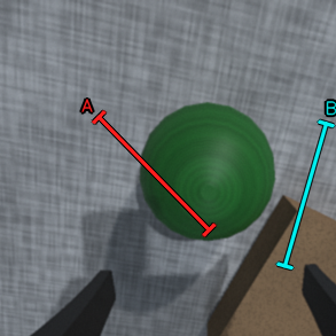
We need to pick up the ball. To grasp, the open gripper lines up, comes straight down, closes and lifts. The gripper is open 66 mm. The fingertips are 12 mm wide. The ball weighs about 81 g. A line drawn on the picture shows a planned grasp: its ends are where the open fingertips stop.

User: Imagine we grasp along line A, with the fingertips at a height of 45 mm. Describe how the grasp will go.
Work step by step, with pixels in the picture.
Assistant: Open fingertips: [98, 117] and [209, 229]
Way in: a finger hits the ball at [217, 233].
Answer: A finger hits the ball on the way in.
